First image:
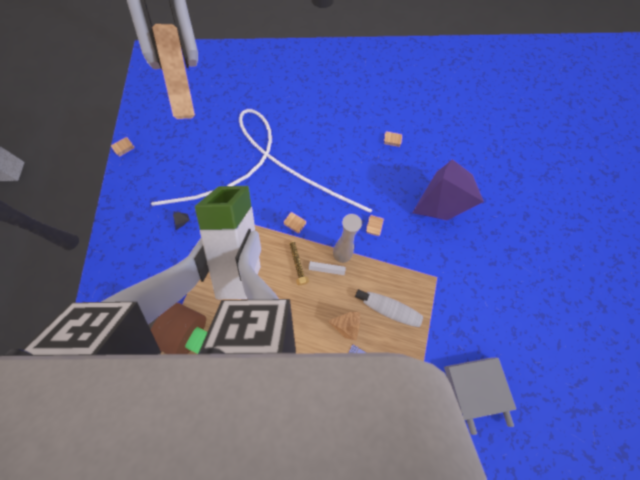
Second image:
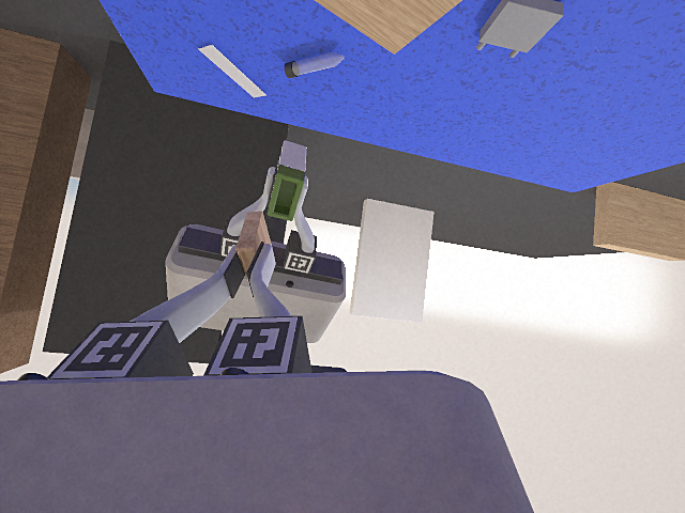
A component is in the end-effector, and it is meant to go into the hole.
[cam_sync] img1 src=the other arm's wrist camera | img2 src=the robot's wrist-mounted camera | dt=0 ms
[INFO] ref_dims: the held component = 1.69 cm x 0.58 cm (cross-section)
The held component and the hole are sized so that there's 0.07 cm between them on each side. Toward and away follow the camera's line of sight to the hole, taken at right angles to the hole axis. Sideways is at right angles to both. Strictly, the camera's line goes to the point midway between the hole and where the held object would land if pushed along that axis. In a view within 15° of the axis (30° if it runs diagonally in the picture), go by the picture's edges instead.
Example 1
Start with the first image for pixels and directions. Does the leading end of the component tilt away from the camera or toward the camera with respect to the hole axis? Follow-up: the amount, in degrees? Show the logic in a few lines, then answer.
If it were straight, the component would be seen about 88° from end-on
It's seen about 88° from end-on
Its back end leans 88 - 88 = 0°
=> 0°
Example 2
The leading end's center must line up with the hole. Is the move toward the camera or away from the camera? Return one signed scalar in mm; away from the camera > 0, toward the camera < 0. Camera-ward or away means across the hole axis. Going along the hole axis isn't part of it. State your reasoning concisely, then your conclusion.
The first image: leading end at x=185, y=117, hole at x=223, y=194
The second image: leading end at x=260, y=228, hole at x=285, y=198
Let g be the gap along the axis, d the offset away from the first image's camera, and s the offset to the right in the first image
s ≈ -7.4 mm
In the first image it looks 25.6 mm out along the axis: 0.96 g + 0.27 d + 0.01 s = 25.6
In the second image it looks 13.1 mm out along the axis: 0.53 g - 0.81 d - 0.25 s = 13.1
Solving: g = 25.9 mm, d = 3.0 mm
=> -3.0
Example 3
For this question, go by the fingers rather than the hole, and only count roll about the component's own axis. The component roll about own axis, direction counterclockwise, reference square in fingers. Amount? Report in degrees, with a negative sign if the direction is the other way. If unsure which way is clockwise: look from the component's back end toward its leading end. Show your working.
Across its leading end, its midline runs from x=178, y=117 to x=192, y=117
Square in the fingers, that would run from x=178, y=117 to x=192, y=117
So it's rolled about 0°
=> 0
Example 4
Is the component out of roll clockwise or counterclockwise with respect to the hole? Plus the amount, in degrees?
counterclockwise, 23°
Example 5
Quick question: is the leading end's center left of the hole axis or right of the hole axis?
left
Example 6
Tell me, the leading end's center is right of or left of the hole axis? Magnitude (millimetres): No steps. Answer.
left, 7.4 mm
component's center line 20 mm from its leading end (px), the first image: x=168, y=43
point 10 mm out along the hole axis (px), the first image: x=218, y=166
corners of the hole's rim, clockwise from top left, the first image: x=204, y=203, x=222, y=187, x=240, y=187, x=226, y=202
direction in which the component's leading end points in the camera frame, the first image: [0.04, 0.90, 0.44]
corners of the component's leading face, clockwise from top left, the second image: x=250, y=212, x=260, y=211, x=269, y=242, x=259, y=242
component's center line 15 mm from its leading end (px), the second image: x=254, y=252
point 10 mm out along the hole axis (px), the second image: x=283, y=210
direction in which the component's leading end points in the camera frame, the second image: [-0.05, -0.67, 0.74]
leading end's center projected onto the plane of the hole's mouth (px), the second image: x=268, y=194
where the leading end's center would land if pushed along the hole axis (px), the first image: x=201, y=195
